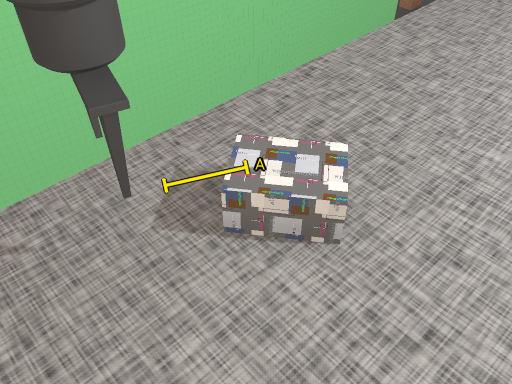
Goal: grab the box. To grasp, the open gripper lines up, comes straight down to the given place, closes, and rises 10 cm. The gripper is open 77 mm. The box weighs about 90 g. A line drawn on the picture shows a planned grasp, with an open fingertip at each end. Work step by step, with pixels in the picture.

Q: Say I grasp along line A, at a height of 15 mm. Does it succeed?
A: Open fingertips: (165, 185) and (246, 167)
Way in: a finger hits the box at (246, 139).
Answer: No
